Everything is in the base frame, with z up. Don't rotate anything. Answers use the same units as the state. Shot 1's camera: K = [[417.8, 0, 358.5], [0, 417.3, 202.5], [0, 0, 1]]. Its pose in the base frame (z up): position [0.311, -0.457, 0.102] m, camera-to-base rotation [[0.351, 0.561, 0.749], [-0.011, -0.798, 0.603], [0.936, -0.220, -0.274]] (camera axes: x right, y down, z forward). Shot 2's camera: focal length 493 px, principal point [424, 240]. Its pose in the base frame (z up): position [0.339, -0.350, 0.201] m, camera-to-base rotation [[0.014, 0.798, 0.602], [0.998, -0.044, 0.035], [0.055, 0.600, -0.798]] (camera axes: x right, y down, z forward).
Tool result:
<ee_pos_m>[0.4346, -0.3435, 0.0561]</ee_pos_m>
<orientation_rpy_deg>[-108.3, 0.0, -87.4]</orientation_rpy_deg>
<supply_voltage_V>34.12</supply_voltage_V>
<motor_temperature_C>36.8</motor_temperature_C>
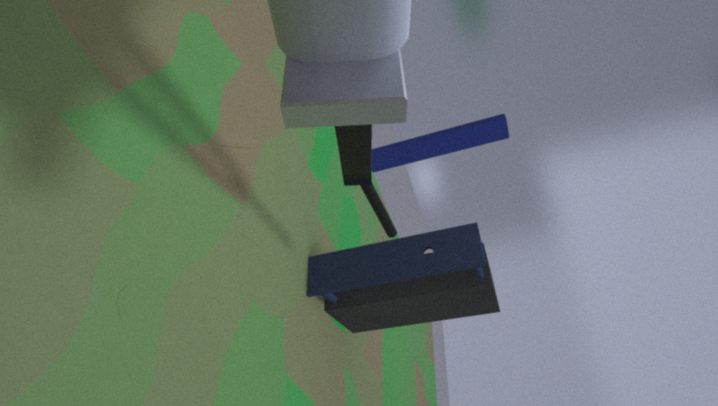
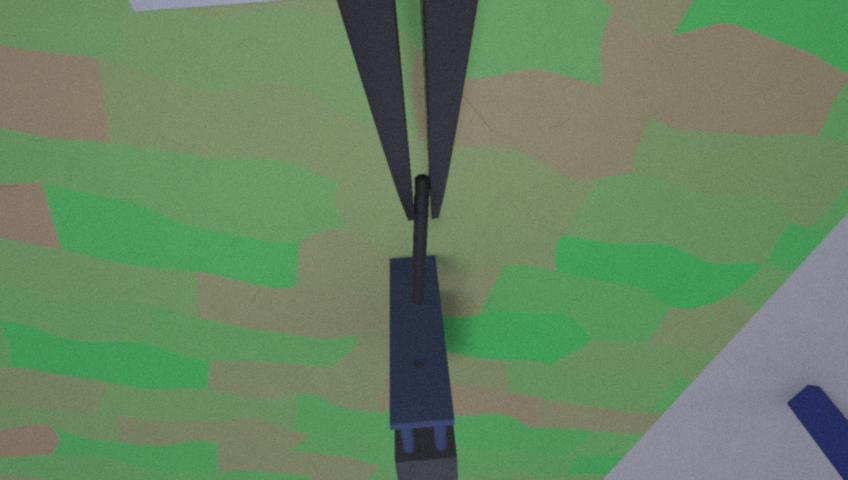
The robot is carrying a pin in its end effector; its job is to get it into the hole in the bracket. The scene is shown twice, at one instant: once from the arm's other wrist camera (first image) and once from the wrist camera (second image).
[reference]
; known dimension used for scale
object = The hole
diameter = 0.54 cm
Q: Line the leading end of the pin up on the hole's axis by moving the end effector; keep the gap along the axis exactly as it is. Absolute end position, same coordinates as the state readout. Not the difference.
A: [0.4347, -0.3447, 0.0686]
